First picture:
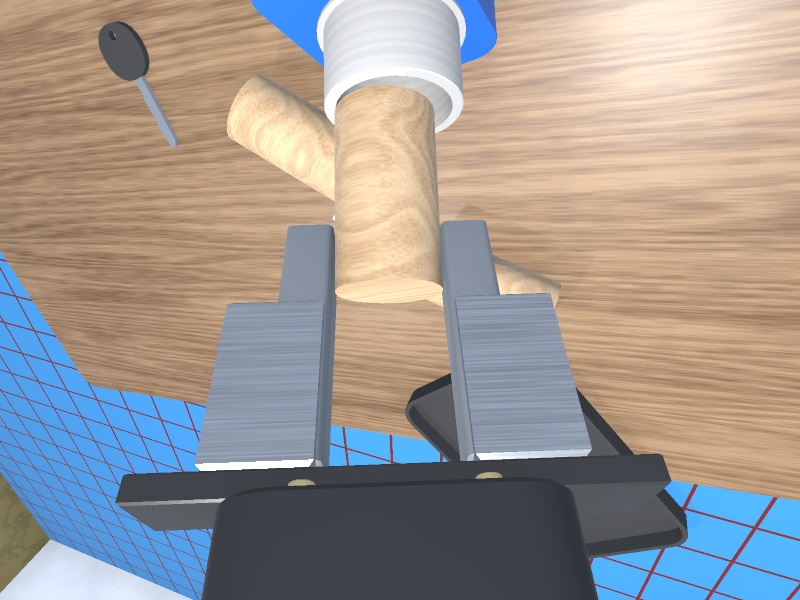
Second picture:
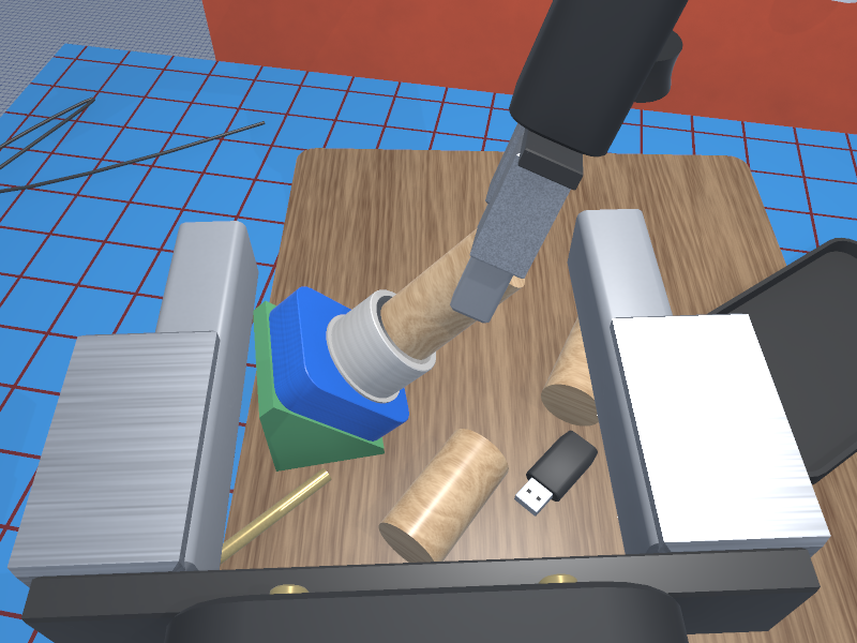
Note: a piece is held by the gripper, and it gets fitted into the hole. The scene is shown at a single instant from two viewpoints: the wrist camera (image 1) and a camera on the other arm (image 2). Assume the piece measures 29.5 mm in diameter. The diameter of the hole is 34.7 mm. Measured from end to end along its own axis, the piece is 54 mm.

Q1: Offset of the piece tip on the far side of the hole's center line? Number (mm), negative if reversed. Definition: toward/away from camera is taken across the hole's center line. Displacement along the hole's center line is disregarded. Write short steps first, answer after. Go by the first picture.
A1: The first picture: leading end at (384, 115), hole at (394, 110)
The second picture: leading end at (406, 330), hole at (404, 329)
Let g be the gap along the axis, d the offset away from the first picture's camera, and s the offset to the right in the first picture
s ≈ -2.9 mm
In the first picture it looks 1.4 mm out along the axis: 0.87 g + 0.5 d + 0.01 s = 1.4
In the second picture it looks 0.7 mm across the axis (down is positive): 0.95 d - 0.3 s = 0.7
Solving: g = 1.7 mm, d = -0.2 mm
Answer: -0.2

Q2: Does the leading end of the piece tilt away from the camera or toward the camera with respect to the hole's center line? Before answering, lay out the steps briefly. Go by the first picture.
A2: Leading end at (384, 115)
50 mm back along its center line: (388, 278)
If it were straight, that would be at (389, 280)
The difference has a component of 1.6 px toward the camera
At about 0.78 px/mm, that's 1.6 / 0.78 = 2.1 mm
Its back end leans asin(2.1 / 50) = 2° that way, so its leading end points away from the camera
Answer: Away
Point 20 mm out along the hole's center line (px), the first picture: (396, 173)
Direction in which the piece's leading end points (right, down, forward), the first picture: [-0.03, -0.97, 0.22]
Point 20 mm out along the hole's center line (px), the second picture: (439, 304)
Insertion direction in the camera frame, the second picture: [-0.74, 0.52, 0.43]
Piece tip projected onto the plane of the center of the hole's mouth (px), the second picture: (403, 332)
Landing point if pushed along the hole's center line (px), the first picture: (384, 110)
